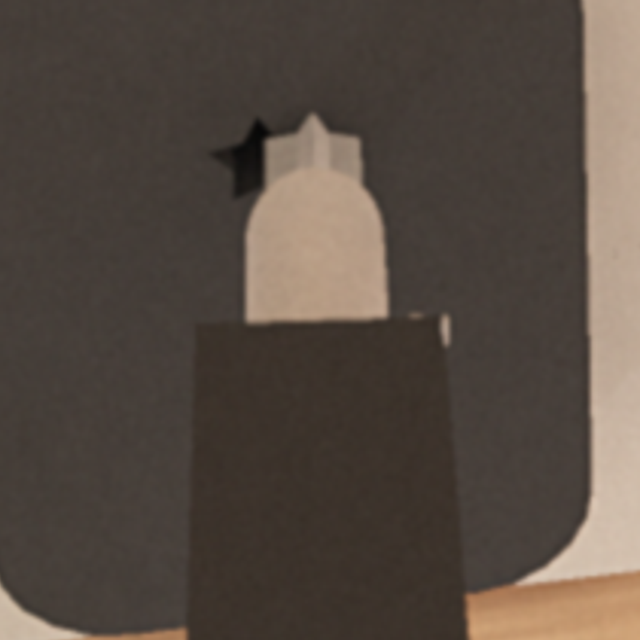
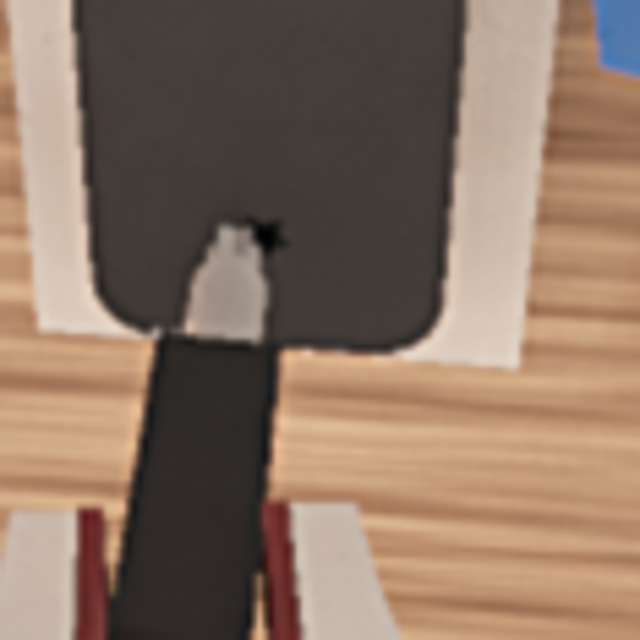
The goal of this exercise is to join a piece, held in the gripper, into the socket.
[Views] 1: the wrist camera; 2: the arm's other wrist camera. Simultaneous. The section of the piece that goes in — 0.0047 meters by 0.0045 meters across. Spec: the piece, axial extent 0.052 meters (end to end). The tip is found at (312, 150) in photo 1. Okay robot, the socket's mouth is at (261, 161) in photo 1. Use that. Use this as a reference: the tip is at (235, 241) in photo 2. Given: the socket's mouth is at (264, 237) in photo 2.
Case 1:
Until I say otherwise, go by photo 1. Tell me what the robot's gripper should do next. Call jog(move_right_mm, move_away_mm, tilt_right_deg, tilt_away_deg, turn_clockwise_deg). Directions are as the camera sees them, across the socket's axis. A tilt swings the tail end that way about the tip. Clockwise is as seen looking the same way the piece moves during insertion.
jog(-2.6, 0.6, 2, -2, -4)
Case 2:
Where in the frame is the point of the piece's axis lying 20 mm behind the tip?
(319, 412)
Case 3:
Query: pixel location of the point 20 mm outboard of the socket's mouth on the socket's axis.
(279, 413)
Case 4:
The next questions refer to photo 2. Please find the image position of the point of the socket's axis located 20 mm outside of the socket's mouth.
(237, 384)
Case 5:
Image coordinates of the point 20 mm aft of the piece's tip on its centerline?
(216, 384)
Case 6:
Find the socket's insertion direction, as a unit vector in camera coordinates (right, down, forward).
[0.16, -0.62, 0.77]
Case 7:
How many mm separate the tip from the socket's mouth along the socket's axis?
0.3 mm
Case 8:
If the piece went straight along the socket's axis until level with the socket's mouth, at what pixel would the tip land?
(235, 239)
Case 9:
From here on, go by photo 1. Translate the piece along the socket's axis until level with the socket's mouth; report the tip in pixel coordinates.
(312, 147)
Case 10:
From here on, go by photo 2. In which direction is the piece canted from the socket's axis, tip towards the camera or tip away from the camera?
Away
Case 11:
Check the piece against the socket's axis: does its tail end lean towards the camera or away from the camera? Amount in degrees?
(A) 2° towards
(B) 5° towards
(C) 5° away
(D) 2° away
A
